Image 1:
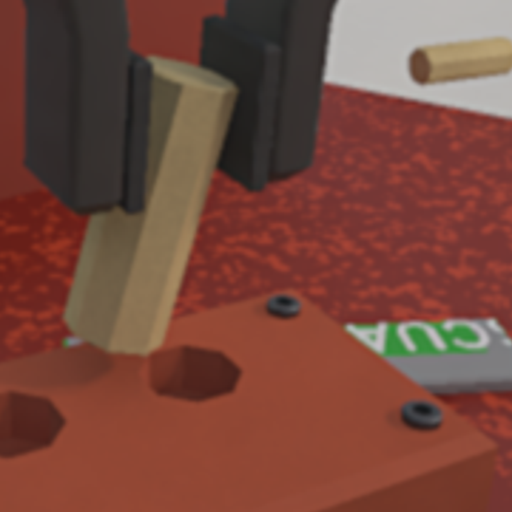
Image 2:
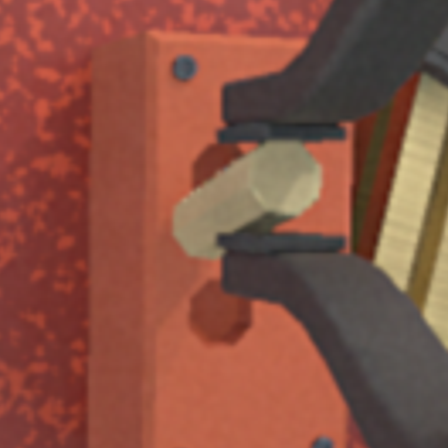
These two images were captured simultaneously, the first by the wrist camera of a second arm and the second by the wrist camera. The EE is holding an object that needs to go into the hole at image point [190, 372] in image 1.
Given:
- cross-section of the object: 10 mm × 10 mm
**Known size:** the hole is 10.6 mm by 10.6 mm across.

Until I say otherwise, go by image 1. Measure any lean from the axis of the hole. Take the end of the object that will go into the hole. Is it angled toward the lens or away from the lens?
Toward the lens
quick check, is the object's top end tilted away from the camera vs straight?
yes
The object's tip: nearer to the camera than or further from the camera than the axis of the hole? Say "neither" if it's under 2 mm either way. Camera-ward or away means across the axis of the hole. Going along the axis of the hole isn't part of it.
neither
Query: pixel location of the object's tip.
(112, 333)
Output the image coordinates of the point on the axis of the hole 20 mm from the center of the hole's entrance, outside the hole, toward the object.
(197, 205)
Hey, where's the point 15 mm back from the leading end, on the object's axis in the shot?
(148, 205)
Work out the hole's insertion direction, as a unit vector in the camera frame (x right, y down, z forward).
[-0.01, 0.91, 0.42]
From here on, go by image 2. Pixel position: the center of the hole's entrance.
(223, 177)
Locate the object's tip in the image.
(204, 225)
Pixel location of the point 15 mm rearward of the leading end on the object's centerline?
(242, 202)
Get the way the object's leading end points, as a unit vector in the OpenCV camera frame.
[-0.38, 0.25, 0.89]
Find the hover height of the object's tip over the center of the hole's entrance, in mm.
4.2 mm
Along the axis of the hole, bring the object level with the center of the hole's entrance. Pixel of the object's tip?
(194, 224)
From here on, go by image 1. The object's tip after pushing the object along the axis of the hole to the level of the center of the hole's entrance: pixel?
(111, 366)
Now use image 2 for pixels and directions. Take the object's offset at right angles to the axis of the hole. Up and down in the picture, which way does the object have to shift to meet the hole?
Up
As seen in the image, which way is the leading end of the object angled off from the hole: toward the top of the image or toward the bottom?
bottom
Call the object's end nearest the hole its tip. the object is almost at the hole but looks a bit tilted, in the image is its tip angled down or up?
its tip is angled down.
